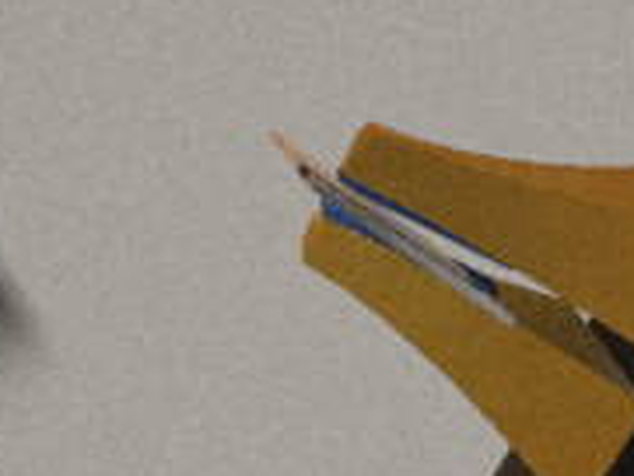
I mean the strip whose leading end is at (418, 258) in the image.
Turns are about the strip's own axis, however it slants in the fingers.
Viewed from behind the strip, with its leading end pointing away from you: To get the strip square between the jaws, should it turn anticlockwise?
No

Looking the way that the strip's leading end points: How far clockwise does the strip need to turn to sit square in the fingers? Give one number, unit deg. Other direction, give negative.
9.0

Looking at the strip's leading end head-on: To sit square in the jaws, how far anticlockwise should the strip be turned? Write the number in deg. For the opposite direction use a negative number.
9.0

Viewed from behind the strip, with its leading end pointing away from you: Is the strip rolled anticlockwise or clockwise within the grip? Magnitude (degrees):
Anticlockwise, 9.0°
